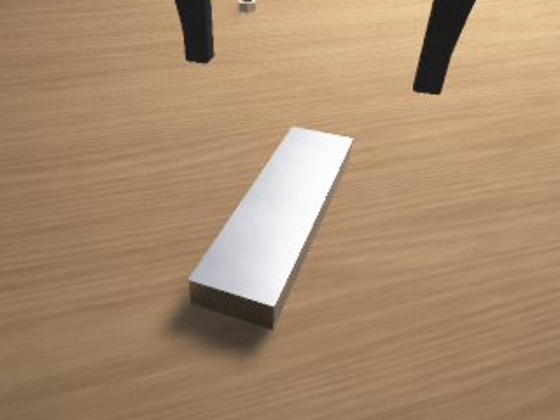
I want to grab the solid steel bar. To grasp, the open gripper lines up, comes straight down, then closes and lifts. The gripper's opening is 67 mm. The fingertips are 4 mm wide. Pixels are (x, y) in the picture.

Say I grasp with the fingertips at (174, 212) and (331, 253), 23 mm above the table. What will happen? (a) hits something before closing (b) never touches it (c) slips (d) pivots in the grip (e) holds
b
